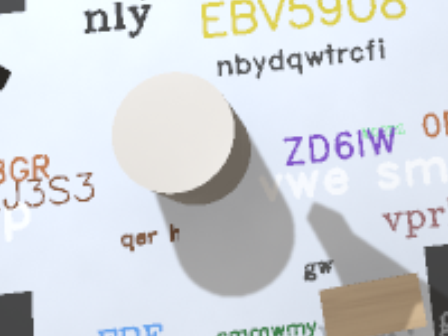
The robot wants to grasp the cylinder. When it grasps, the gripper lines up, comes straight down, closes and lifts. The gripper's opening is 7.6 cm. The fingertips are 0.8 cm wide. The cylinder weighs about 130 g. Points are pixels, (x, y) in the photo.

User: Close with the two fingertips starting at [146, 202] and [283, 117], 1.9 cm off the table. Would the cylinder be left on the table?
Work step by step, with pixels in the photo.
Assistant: Way in: clear.
The fingers overlap it by 4.7 cm from their tips.
Width at the pads: 5.0 cm
Once gripped, the pads press on it about 15° from head-on.
Weight: about 130 g
Center of mass: [186, 142], 1.2 cm horizontally from the middle of where it's gripped
The pads can hold that.
Answer: No
